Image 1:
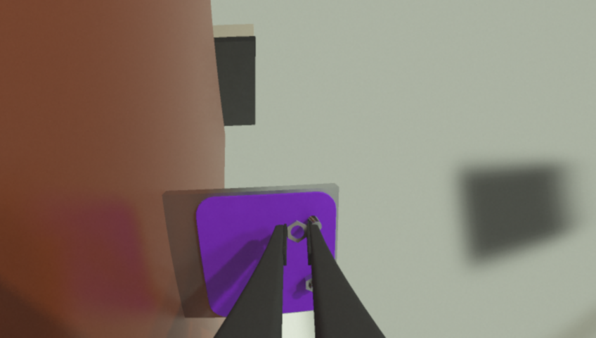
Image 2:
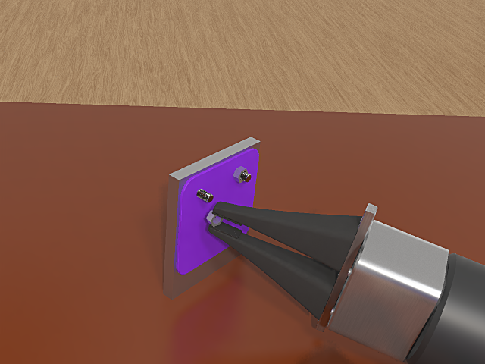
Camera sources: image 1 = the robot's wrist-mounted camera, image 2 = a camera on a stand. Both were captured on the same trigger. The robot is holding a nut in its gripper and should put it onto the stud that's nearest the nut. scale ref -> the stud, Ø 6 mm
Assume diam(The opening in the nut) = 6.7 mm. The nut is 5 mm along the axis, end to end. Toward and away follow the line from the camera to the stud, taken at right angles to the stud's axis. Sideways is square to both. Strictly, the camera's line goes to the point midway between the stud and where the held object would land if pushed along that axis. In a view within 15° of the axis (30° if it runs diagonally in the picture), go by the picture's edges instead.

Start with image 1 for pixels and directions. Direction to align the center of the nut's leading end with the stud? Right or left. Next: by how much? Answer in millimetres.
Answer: 10.3 mm right
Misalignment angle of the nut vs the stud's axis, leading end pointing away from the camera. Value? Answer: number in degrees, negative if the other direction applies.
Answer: 12
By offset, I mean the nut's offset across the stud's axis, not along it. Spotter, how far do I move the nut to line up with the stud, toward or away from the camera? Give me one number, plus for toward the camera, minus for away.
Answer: -4.8 mm
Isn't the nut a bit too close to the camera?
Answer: Yes
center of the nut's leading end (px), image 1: [296, 230]
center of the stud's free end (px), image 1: [316, 226]
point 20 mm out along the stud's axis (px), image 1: [325, 242]
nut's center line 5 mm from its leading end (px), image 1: [297, 232]
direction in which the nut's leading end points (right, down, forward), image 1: [-0.14, 0.03, 0.99]
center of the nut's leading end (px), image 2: [212, 215]
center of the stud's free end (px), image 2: [210, 198]
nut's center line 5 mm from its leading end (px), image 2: [217, 219]
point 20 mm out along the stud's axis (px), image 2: [234, 211]
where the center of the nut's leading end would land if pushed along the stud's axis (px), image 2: [209, 213]
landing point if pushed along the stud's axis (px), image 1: [295, 227]
